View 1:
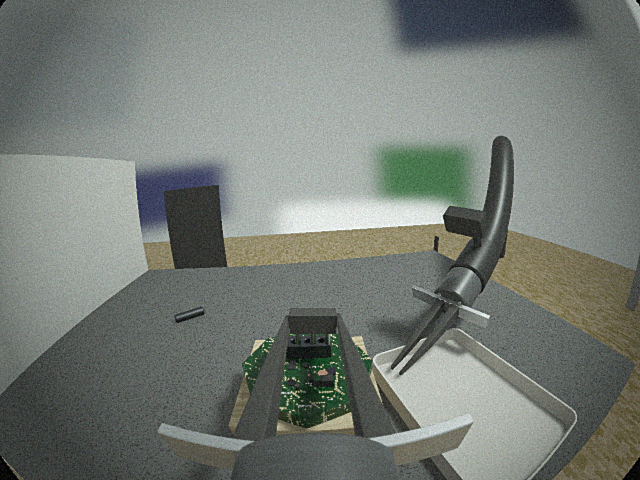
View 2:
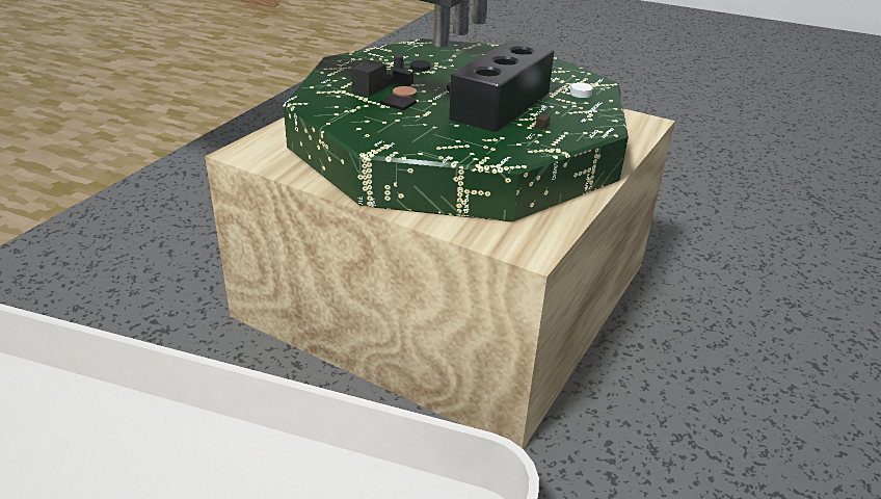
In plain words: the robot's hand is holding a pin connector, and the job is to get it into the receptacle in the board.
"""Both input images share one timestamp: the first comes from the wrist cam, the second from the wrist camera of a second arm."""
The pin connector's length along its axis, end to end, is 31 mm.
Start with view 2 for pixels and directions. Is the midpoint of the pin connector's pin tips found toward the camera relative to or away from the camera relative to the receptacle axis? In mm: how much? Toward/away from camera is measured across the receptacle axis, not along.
1.7 mm away
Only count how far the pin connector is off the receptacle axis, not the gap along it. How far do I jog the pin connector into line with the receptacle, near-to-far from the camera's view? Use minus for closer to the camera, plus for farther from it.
-1.7 mm
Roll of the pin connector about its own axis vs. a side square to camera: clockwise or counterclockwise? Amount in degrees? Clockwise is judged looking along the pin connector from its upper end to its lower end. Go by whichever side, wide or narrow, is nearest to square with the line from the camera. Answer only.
28° clockwise
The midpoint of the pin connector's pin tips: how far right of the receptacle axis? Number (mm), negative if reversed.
-14.5
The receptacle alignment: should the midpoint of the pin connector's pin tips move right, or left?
right
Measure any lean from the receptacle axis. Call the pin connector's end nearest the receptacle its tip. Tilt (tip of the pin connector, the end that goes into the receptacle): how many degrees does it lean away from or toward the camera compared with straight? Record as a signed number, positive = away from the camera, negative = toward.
3°
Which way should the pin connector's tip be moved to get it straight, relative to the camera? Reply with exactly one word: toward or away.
toward
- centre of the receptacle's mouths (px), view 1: (307, 340)
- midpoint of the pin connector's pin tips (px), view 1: (313, 343)
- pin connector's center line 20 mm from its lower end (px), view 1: (312, 323)
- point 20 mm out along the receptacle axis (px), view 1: (306, 322)
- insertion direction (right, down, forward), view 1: [0.04, 0.98, 0.20]
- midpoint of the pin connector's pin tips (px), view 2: (460, 32)
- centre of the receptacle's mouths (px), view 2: (505, 60)
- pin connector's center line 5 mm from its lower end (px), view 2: (461, 16)
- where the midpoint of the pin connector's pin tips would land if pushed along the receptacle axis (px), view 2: (459, 55)
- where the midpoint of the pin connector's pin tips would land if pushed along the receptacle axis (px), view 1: (313, 349)
